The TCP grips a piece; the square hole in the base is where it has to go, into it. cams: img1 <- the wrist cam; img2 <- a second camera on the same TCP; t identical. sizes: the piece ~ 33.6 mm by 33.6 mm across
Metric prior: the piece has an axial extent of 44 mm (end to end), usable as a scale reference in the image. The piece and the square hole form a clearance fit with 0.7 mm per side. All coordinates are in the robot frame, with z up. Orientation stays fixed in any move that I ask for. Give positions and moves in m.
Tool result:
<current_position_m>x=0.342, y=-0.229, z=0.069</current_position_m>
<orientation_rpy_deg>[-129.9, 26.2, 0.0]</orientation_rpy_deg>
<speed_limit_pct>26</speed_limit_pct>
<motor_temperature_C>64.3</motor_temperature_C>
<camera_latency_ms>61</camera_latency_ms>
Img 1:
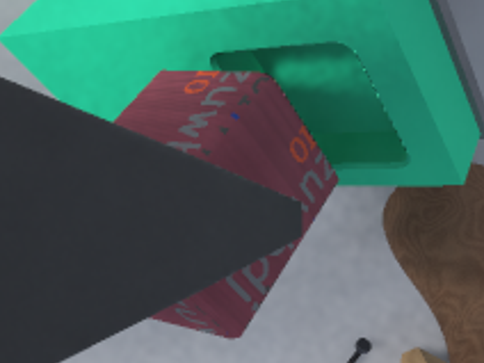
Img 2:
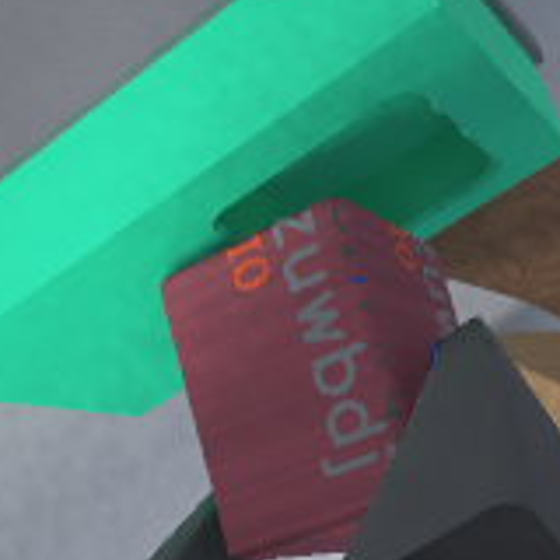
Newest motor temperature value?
64.3 C
